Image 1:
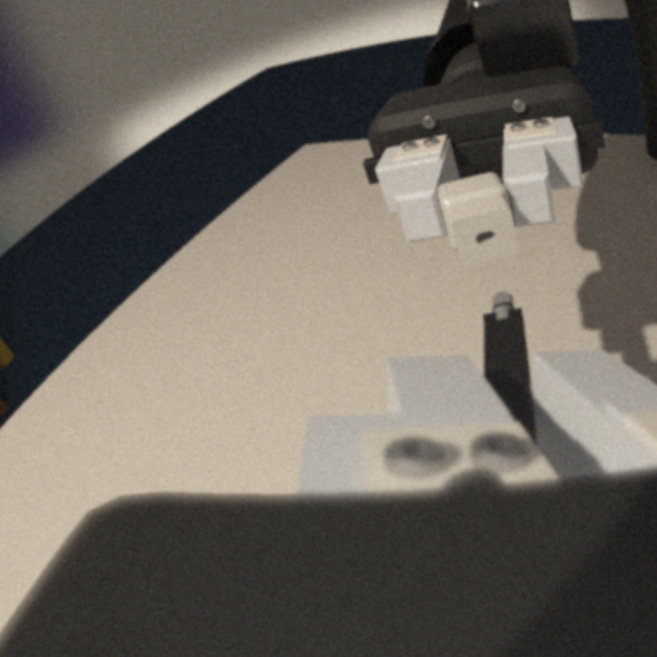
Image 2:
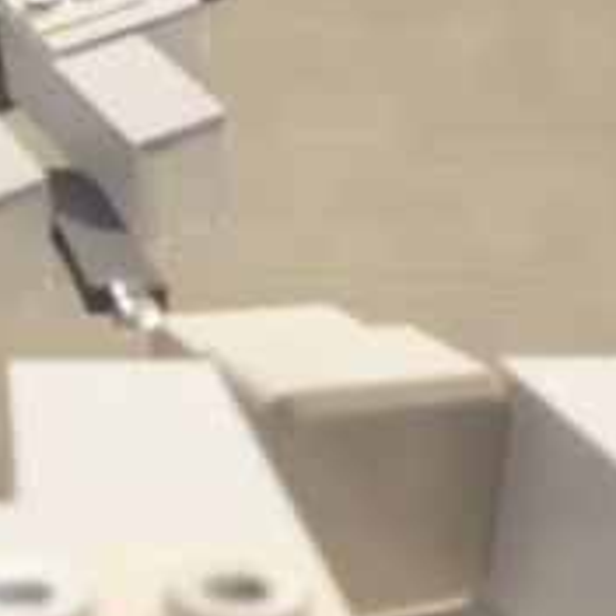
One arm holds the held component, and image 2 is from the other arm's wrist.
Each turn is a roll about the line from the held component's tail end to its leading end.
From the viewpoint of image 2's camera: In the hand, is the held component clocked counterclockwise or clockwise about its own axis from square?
clockwise
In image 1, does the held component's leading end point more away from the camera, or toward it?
away
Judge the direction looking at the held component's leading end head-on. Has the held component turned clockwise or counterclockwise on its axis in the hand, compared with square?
clockwise
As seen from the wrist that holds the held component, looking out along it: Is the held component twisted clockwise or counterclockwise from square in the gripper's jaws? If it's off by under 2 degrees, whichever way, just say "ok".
counterclockwise
